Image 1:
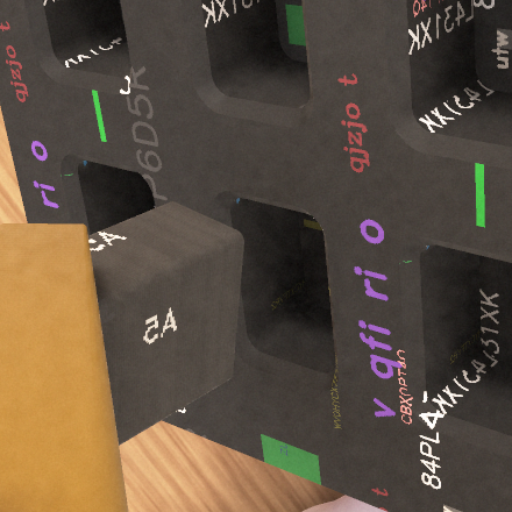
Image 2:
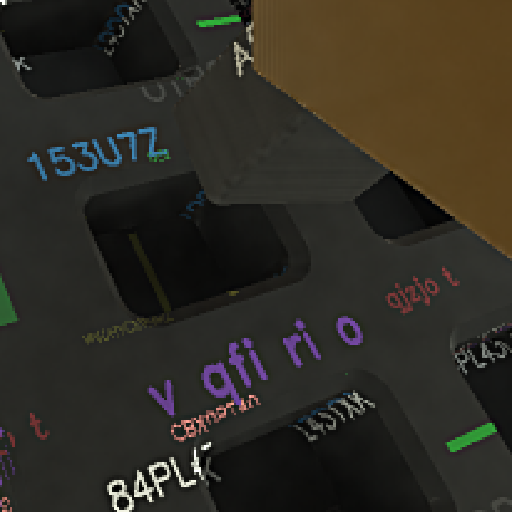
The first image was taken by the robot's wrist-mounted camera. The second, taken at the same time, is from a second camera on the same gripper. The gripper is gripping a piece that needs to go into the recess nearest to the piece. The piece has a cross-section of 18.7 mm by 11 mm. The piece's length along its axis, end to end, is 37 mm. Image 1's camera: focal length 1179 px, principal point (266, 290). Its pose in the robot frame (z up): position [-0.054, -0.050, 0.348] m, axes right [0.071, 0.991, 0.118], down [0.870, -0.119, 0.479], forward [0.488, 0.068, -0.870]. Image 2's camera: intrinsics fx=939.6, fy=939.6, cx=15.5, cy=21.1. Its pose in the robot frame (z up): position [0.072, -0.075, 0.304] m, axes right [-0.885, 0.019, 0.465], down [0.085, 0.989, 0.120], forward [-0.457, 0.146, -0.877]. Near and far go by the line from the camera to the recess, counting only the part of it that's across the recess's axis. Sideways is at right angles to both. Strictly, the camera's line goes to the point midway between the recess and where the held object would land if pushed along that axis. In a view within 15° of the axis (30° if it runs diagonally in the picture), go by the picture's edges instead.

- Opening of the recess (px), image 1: (275, 292)
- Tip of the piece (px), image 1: (201, 291)
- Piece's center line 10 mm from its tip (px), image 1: (137, 323)
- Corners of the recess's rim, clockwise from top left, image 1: (219, 199), (313, 223), (329, 384), (241, 354)
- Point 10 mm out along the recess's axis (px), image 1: (220, 333)
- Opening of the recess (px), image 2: (195, 228)
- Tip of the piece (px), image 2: (263, 155)
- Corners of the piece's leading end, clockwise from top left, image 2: (168, 106), (310, 111), (355, 202), (208, 206)
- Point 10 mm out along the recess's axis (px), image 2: (240, 181)
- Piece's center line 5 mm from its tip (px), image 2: (292, 127)
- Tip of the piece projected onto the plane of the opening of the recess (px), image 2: (219, 200)
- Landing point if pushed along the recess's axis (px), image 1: (255, 254)
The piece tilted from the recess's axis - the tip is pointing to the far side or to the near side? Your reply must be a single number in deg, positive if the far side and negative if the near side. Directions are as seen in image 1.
4
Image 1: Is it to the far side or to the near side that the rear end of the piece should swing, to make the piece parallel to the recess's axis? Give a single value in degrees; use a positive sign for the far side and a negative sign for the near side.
4
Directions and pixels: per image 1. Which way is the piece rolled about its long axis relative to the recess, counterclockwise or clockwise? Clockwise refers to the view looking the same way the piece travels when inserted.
Clockwise
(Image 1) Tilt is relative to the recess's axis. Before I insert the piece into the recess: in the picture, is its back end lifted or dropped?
Lifted
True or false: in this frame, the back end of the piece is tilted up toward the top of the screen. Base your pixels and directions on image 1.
True
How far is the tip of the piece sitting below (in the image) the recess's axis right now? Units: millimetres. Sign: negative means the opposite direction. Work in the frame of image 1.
-5.0
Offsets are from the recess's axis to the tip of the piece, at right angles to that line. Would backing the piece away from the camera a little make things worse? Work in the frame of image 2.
Yes
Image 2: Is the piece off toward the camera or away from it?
away
